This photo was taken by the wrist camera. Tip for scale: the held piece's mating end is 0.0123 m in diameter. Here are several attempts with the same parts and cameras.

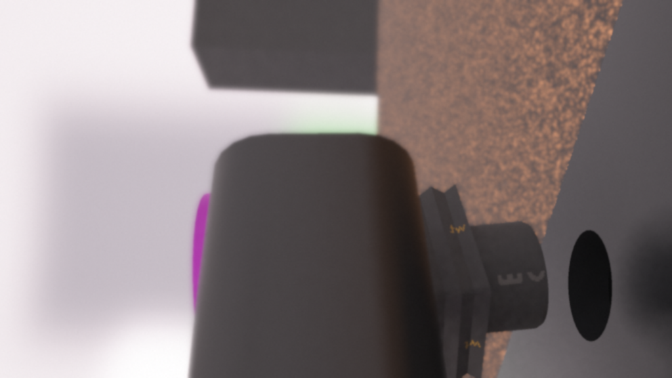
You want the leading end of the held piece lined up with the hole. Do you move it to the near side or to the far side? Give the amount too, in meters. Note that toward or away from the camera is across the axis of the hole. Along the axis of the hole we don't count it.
0.0016 m to the far side

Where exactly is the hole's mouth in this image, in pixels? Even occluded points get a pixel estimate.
(588, 285)

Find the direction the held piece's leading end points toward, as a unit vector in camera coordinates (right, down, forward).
[0.99, -0.10, 0.01]

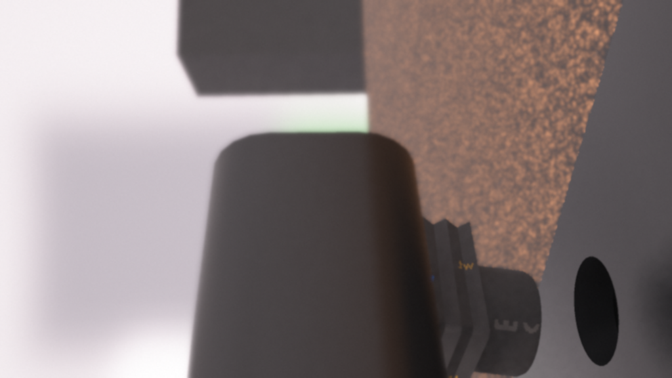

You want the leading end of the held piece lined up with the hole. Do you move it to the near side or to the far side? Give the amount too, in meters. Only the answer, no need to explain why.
0.0010 m to the far side

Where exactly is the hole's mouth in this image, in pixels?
(594, 310)

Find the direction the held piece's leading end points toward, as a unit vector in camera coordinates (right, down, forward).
[0.99, 0.13, 0.06]

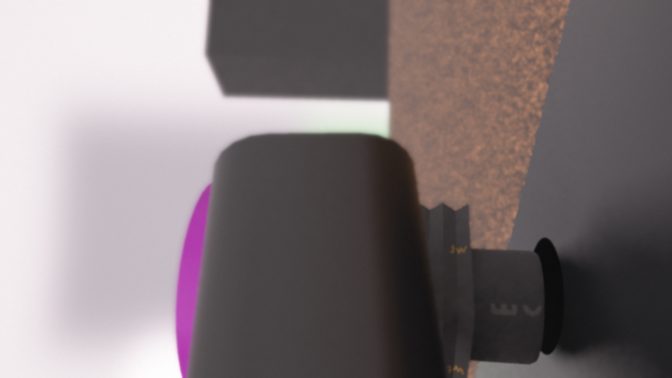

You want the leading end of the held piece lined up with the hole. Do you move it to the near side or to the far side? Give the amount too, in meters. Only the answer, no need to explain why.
0.0009 m to the far side

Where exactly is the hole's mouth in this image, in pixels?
(544, 295)

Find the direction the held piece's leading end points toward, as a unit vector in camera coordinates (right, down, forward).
[0.99, 0.03, -0.13]

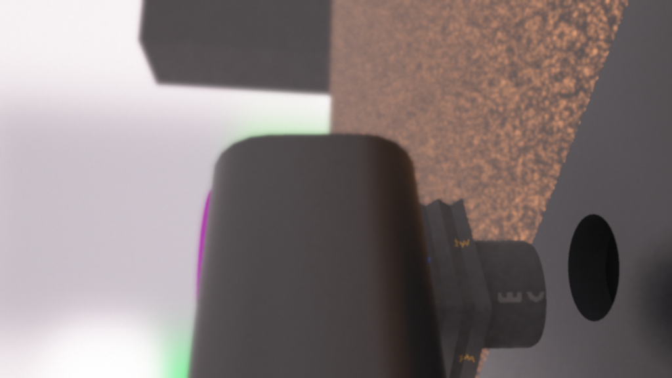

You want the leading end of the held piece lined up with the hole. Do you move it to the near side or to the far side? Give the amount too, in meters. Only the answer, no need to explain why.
0.0024 m to the far side

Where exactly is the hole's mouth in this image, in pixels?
(591, 267)

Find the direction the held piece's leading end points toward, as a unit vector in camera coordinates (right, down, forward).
[1.00, -0.01, 0.03]

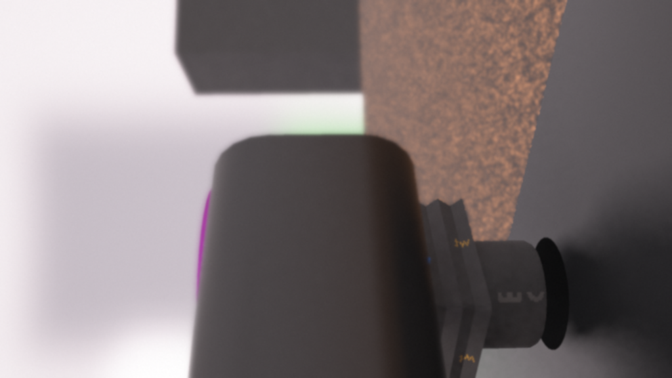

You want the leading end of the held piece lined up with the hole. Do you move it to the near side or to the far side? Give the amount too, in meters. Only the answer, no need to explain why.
0.0000 m

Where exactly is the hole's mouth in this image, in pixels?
(547, 292)

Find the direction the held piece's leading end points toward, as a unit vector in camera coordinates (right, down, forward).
[1.00, -0.01, 0.03]

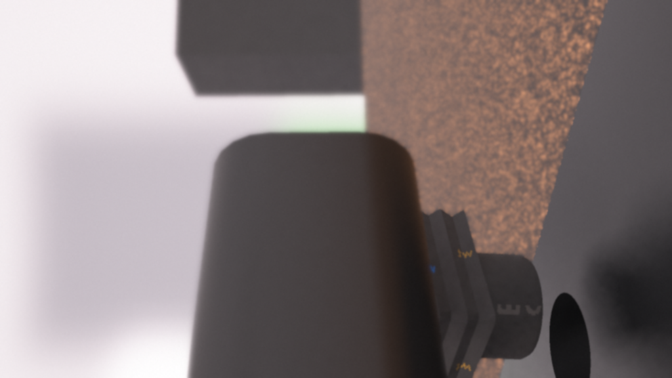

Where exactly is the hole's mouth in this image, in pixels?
(568, 347)

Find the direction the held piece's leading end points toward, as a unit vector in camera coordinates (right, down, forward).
[0.99, 0.06, 0.11]

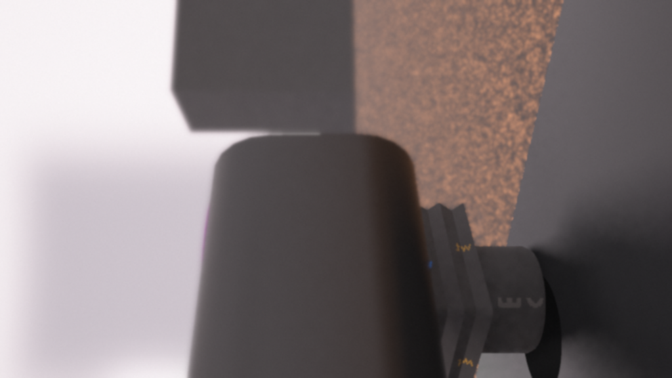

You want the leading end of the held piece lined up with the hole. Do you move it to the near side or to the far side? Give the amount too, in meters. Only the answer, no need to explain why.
0.0029 m to the near side

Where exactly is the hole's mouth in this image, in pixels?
(539, 332)

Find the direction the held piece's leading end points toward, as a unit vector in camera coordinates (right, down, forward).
[1.00, 0.02, 0.05]
